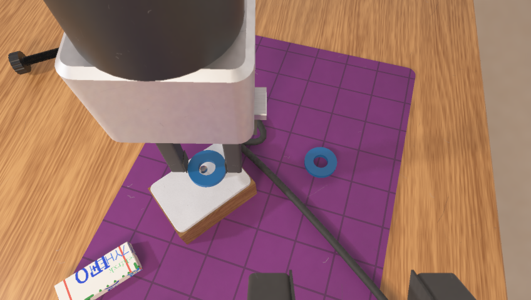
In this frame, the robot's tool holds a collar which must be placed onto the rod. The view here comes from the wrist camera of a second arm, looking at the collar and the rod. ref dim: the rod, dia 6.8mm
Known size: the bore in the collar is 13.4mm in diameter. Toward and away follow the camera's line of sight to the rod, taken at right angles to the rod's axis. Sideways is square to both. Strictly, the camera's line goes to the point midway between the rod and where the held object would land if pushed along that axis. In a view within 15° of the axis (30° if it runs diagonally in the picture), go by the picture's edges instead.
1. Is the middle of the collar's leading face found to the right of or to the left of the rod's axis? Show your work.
Leading end at (207, 169), rod at (203, 168)
Gap along the axis ≈ 0.6 mm
Pushed straight on, it lands at (208, 169)
Its miss has a component of 4.1 px right
Scale that way ≈ 1.29 px/mm
Offset = 4.1 / 1.29 = 3.2 mm
=> Right

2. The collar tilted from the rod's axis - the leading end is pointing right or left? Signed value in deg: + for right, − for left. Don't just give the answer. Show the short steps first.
Leading end at (207, 169)
10 mm back along its center line: (205, 164)
If it were straight, that would be at (205, 164)
The difference has a component of 0.1 px right
At about 1.33 px/mm, that's 0.1 / 1.33 = 0.1 mm
Its upper end leans asin(0.1 / 10) = 1° that way, so its leading end points left
=> -1

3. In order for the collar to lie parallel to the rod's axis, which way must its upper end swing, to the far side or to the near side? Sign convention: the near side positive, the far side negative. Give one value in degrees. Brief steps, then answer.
Leading end at (207, 169)
10 mm back along its center line: (205, 164)
If it were straight, that would be at (205, 164)
The difference has a component of 0.3 px to the near side
At about 1.16 px/mm, that's 0.3 / 1.16 = 0.3 mm
Its upper end leans asin(0.3 / 10) = 2° that way, so its leading end points to the far side
=> -2

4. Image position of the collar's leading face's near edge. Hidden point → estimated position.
(215, 185)

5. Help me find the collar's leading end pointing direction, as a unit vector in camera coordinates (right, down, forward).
[0.02, 0.45, 0.89]

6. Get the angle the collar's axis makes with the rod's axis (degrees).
2°
